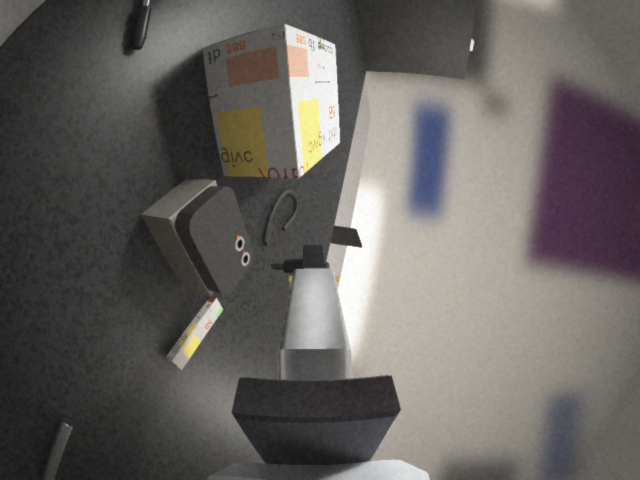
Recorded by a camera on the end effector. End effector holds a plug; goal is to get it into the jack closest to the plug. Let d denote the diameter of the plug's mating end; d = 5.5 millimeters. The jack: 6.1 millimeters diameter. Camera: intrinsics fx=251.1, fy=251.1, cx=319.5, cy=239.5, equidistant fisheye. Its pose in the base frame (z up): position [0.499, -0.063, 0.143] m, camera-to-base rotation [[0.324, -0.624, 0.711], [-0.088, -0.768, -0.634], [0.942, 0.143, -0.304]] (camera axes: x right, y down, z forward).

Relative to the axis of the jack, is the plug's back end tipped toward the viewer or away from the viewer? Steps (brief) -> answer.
Leading end at [272, 265]
30 mm back along its center line: [313, 266]
If it were straight, that would be at [314, 274]
The difference has a component of 1.4 px toward the viewer
At about 0.49 px/mm, that's 1.4 / 0.49 = 2.9 mm
Its back end leans asin(2.9 / 30) = 6° that way, so its leading end points away from the viewer
So: toward
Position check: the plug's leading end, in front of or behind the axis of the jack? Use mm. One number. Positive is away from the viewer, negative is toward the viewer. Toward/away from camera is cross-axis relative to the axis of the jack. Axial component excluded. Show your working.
Leading end at [272, 265], jack at [245, 259]
Gap along the axis ≈ 20.8 mm
Pushed straight in, it lands at [247, 260]
Its miss has a component of 1.5 px away from the viewer
Scale that way ≈ 0.78 px/mm
Offset = 1.5 / 0.78 = 1.9 mm
So: 1.9
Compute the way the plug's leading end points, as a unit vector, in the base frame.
[-0.05, -0.16, -0.99]
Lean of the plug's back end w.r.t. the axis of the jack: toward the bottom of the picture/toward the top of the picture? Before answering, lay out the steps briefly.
Leading end at [272, 265]
30 mm back along its center line: [313, 266]
If it were straight, that would be at [314, 274]
The difference has a component of 6.9 px toward the top of the picture
At about 1.6 px/mm, that's 6.9 / 1.6 = 4.3 mm
Its back end leans asin(4.3 / 30) = 8° that way, so its leading end points toward the bottom of the picture
So: up
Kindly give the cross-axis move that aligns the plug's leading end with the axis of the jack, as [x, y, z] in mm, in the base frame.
[-0.9, 1.7, 0.0]
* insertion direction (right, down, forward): [-0.94, -0.14, 0.30]
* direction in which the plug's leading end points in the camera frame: [-0.93, 0.02, 0.37]
